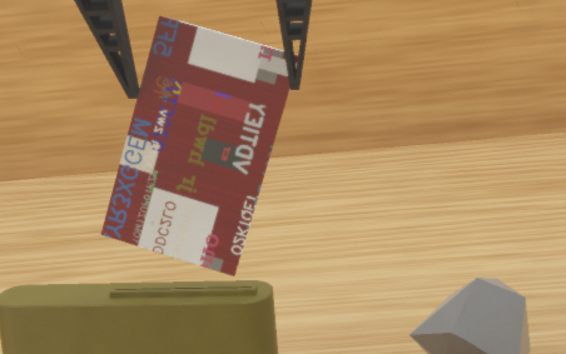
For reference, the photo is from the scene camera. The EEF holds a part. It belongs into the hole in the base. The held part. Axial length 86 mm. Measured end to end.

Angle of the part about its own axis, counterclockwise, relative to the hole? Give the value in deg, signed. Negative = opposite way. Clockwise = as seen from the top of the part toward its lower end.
0
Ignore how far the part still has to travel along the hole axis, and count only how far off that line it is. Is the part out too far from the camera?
No
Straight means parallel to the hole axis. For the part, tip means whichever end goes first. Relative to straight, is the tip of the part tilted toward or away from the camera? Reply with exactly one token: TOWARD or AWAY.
TOWARD
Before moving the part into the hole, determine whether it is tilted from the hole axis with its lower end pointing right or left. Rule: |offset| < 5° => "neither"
Left
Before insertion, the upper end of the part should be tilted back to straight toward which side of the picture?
Left
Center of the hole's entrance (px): [182, 288]
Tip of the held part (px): [167, 255]
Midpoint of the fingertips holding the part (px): [213, 90]
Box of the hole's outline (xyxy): [116, 286, 249, 290]
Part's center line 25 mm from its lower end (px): [184, 193]
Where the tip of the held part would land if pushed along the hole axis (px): [171, 293]
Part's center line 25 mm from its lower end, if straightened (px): [160, 192]
